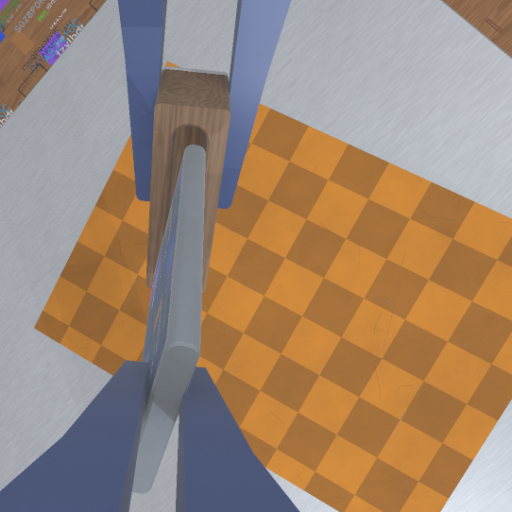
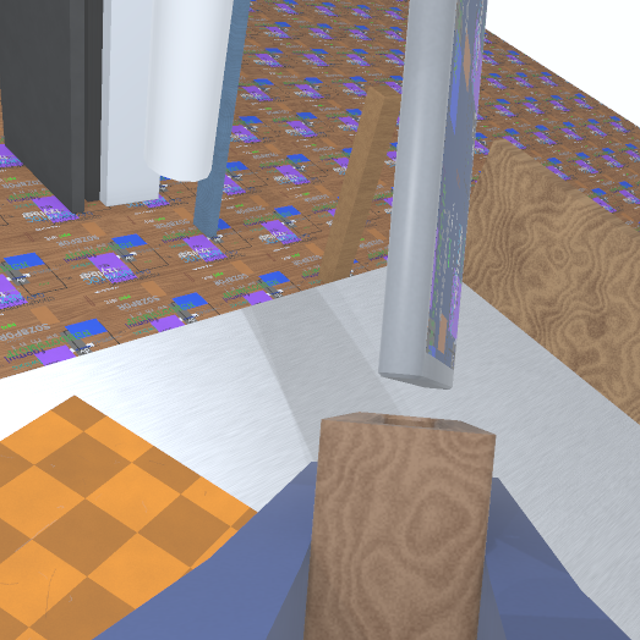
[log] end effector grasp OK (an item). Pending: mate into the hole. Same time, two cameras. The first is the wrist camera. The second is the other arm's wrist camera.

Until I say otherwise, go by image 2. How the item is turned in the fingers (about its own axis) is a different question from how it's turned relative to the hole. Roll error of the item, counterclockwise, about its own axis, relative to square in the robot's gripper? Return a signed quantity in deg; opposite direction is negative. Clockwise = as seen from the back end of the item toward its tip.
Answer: -8
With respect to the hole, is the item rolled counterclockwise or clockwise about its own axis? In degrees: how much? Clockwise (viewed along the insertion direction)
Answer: Clockwise, 8°
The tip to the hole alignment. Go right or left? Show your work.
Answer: Tip at x=421, y=384, hole at x=409, y=420
Gap along the axis ≈ 8.0 mm
Pushed straight in, it lands at x=418, y=421
Its miss has a component of 9.2 px right
Scale that way ≈ 4.62 px/mm
Offset = 9.2 / 4.62 = 2.0 mm
So: Left
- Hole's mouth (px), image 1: x=183, y=210
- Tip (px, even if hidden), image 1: x=177, y=220
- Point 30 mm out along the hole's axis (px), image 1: x=179, y=251
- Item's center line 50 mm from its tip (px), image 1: x=170, y=297
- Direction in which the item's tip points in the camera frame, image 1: [0.05, -0.68, 0.73]
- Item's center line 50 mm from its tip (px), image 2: x=442, y=149
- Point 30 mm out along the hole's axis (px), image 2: x=421, y=280
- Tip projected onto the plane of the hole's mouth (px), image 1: x=178, y=210
